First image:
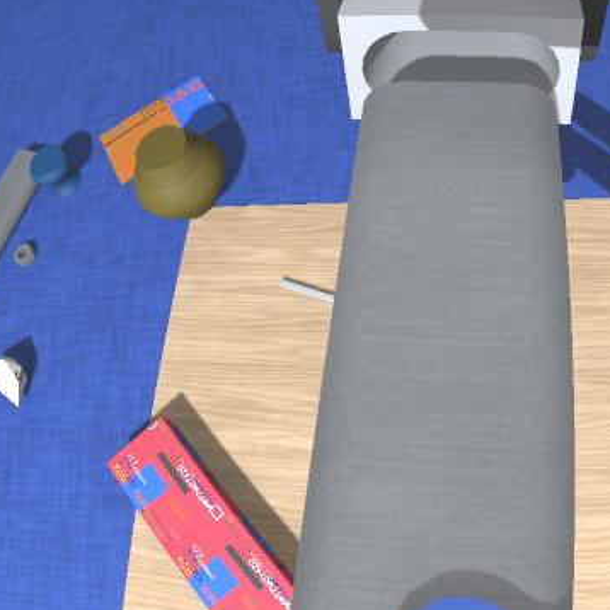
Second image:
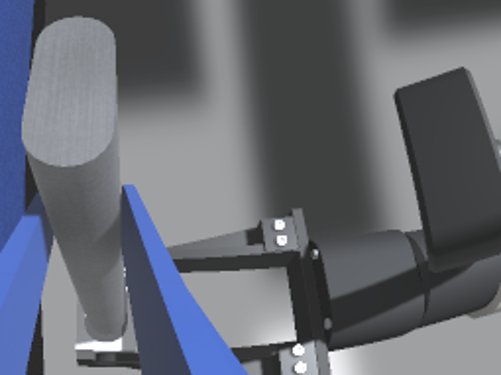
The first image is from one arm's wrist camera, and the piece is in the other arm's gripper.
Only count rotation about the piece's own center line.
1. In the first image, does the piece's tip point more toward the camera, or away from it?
Away
